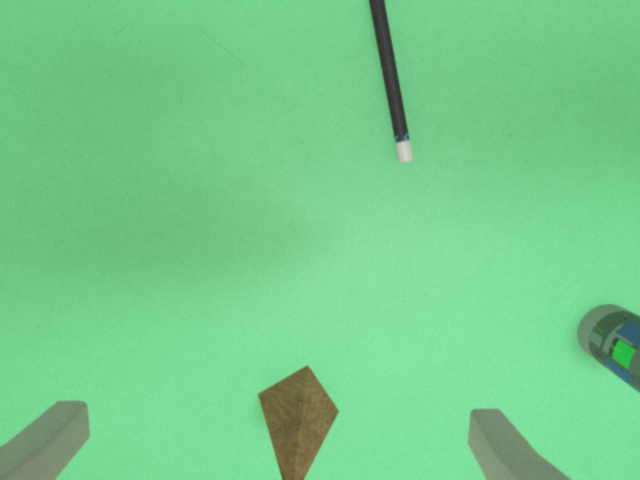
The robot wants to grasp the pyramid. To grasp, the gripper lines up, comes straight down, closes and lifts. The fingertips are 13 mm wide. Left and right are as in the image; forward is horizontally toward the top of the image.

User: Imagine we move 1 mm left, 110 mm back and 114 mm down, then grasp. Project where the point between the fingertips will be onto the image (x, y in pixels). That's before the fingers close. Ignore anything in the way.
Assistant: (298, 479)

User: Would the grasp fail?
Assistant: No.

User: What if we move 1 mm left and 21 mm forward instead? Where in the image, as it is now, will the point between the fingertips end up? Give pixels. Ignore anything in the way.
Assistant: (273, 357)

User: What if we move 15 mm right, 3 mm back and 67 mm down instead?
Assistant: (327, 338)

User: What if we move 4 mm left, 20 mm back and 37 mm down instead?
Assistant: (279, 414)

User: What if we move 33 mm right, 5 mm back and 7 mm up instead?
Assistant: (396, 456)

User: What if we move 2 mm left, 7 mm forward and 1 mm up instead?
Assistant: (269, 404)

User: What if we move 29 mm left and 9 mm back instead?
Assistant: (181, 452)

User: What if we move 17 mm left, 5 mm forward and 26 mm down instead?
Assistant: (236, 366)
